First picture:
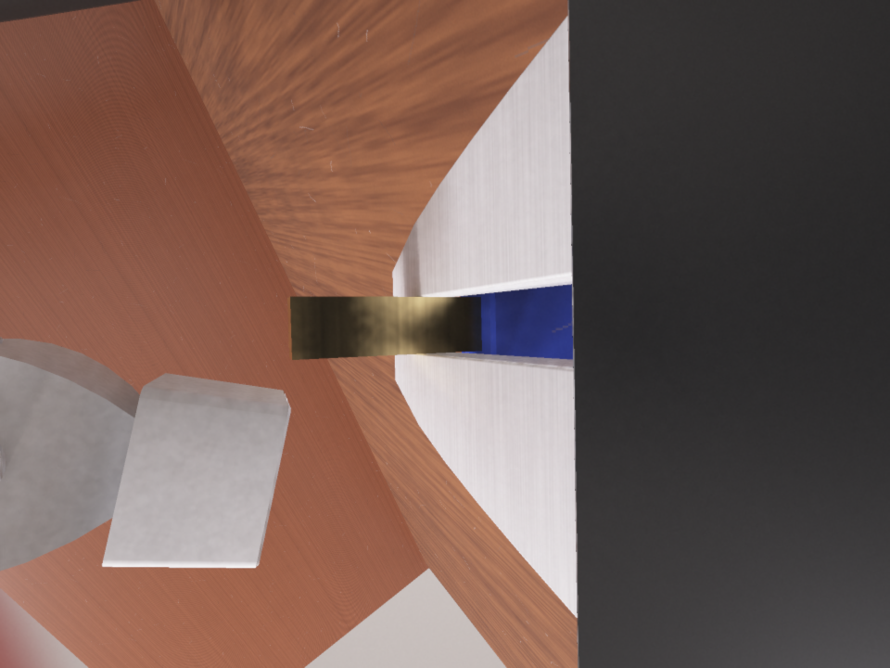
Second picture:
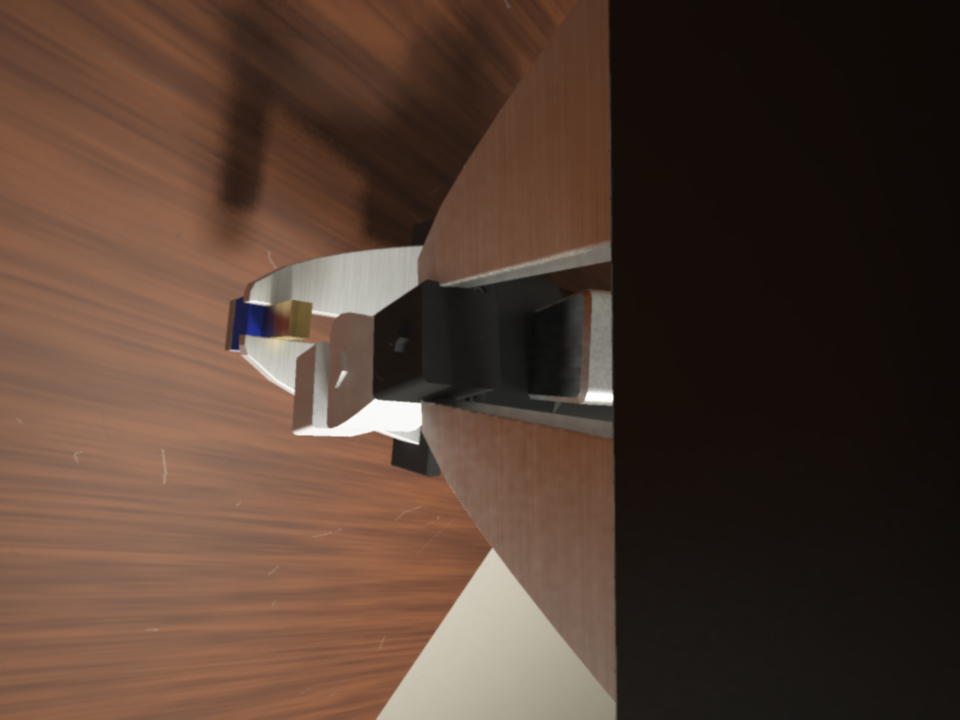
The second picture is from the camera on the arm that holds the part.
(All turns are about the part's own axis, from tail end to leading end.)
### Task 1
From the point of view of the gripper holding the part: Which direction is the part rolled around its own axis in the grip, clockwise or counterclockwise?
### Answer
clockwise
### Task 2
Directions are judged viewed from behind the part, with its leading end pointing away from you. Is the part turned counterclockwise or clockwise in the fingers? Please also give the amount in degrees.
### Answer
clockwise, 9 deg
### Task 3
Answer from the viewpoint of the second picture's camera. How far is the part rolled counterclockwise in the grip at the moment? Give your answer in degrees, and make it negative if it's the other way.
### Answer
-9
